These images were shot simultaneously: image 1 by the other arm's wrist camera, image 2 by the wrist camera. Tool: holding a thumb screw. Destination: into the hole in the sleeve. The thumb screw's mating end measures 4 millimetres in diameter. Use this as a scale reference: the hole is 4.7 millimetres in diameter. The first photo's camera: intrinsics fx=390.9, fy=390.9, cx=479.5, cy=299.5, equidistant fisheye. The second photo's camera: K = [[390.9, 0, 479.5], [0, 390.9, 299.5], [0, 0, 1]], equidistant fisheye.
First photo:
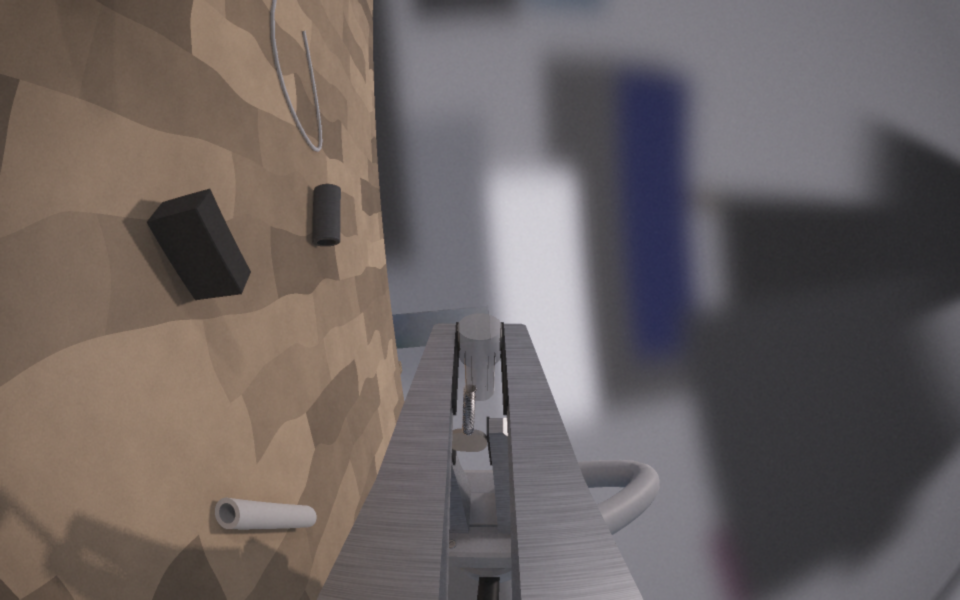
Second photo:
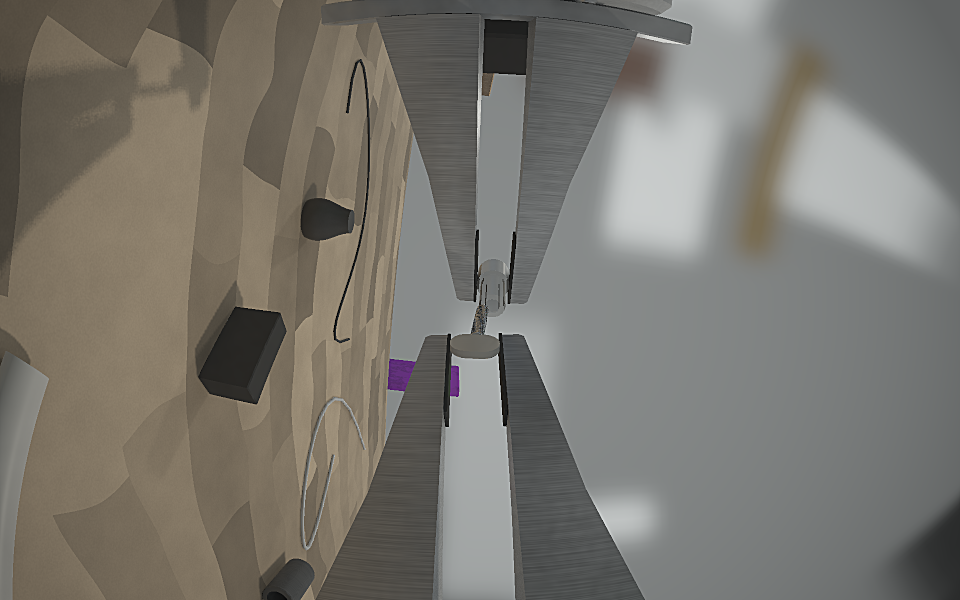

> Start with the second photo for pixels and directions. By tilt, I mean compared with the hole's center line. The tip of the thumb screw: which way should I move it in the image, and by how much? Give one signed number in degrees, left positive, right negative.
3°

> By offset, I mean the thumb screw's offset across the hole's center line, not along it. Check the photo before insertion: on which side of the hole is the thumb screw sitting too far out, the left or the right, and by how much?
The left, 2.9 mm

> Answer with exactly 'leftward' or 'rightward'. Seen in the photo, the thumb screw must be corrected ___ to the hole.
rightward

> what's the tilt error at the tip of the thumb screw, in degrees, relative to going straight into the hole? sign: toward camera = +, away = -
-6°

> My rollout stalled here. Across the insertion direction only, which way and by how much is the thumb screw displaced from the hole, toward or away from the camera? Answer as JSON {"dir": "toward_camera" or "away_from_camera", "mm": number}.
{"dir": "away_from_camera", "mm": 1.5}
